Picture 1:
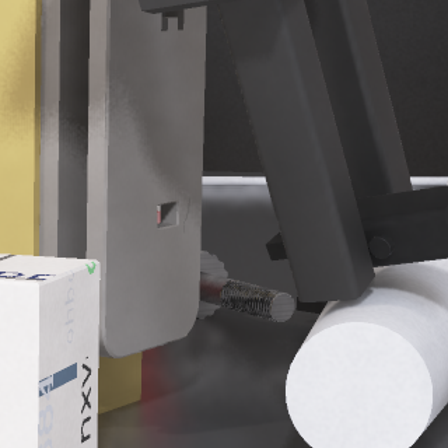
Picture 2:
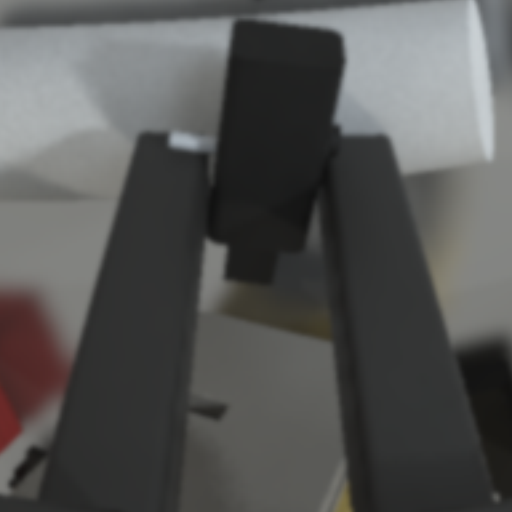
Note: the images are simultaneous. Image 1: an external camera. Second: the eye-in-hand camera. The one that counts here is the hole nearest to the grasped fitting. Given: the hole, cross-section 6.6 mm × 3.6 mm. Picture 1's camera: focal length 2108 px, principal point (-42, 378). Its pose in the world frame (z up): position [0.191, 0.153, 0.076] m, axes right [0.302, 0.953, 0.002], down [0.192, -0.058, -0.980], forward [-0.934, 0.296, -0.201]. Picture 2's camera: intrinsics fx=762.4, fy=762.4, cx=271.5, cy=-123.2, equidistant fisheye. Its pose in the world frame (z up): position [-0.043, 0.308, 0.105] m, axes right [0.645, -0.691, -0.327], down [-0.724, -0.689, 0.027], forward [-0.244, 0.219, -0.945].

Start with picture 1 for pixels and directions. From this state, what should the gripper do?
Tilt the grasped fitting's back end 11 degrees toward the bottom of the picture and 9 degrees away from the viewer, pivoting on its tip. Roll it 19 degrees clockwise, as seen from its back end. Shift the grasped fitting 3 mm toward the top of the picture and 4 mm away from the viewer. Then guide it straight in.
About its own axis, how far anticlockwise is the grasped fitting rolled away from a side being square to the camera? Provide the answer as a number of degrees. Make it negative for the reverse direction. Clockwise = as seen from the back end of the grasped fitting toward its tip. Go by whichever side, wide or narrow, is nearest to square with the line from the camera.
22
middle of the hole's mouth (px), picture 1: (168, 215)
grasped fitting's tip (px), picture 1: (276, 244)
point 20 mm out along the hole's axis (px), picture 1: (282, 224)
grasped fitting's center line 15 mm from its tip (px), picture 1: (361, 233)
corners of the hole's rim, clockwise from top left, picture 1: (158, 206), (178, 202), (178, 224), (158, 228)
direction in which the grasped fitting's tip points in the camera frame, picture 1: [-0.73, 0.07, 0.68]
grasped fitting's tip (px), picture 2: (247, 275)
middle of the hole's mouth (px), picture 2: (200, 404)
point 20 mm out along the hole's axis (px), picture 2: (206, 283)
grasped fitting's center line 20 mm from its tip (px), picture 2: (270, 145)
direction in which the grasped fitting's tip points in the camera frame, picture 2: [-0.13, 0.95, 0.29]
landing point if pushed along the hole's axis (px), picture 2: (237, 401)
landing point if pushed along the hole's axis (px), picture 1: (155, 234)
